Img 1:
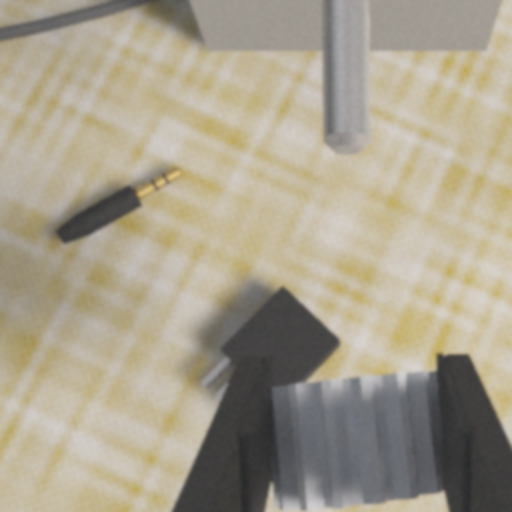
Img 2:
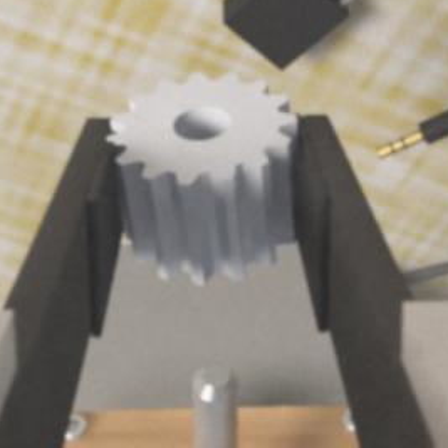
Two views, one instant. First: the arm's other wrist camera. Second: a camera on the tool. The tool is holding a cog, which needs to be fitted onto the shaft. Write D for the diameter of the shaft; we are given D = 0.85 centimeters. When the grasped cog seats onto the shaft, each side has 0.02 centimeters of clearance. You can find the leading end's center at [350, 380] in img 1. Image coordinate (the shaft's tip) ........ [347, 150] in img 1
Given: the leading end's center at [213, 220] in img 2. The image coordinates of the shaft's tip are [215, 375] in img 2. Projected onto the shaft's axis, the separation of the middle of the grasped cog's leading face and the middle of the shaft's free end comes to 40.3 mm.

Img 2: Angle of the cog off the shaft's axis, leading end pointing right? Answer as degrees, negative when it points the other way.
5.3
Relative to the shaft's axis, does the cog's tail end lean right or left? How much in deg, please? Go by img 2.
left, 5.3 deg
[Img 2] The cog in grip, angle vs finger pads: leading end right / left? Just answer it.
right
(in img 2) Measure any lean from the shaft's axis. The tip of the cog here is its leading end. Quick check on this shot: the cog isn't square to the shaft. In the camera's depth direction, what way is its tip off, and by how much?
Toward the camera, 3.3°
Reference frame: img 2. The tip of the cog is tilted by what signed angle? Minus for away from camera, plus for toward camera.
+3.3°
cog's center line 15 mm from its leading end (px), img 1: [360, 472]
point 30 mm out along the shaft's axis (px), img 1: [348, 319]
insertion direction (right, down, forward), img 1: [-0.02, -0.98, 0.19]
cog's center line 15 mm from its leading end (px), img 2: [204, 145]
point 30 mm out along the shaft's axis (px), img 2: [215, 261]
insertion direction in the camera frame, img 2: [-0.01, 0.83, 0.56]
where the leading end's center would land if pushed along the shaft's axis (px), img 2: [214, 379]
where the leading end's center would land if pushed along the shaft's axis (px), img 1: [348, 148]
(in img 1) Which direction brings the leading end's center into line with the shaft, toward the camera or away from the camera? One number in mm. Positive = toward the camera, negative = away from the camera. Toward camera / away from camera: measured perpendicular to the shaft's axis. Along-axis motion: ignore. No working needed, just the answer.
-1
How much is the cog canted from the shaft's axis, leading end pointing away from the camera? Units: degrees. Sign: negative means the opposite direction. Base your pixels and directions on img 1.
-3.3
